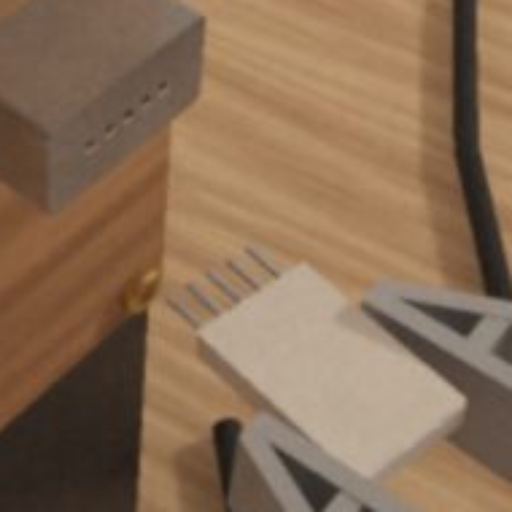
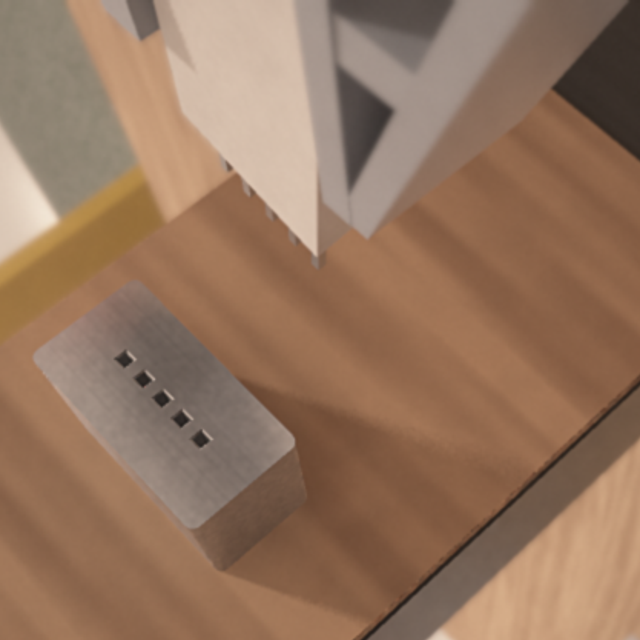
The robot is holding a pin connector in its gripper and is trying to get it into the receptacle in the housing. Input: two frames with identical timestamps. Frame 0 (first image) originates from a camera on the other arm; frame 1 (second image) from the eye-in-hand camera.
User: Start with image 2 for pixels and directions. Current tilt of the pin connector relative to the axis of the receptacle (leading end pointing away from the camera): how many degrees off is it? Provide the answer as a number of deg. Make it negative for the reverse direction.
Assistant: +10
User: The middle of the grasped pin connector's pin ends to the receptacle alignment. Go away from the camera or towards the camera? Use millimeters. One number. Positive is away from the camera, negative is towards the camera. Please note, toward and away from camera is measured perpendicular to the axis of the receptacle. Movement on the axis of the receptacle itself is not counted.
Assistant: -5.9
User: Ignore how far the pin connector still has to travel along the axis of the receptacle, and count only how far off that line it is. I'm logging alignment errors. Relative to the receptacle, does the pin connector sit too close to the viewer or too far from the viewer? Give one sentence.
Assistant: It sits too far from the viewer.
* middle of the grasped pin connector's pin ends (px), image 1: (209, 271)
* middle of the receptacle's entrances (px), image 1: (128, 115)
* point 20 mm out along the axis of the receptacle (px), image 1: (296, 227)
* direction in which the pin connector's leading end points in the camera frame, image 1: [-0.65, -0.58, 0.50]
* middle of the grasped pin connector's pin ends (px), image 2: (273, 215)
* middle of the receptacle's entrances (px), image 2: (162, 398)
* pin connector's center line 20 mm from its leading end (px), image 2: (252, 15)
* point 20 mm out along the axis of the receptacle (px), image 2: (83, 249)
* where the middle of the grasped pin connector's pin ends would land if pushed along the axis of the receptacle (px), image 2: (288, 298)
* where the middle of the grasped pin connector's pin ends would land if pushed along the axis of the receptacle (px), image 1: (125, 213)
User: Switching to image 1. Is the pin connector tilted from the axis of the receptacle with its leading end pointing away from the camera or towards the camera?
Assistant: away
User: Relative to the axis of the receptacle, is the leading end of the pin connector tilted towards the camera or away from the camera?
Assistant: away
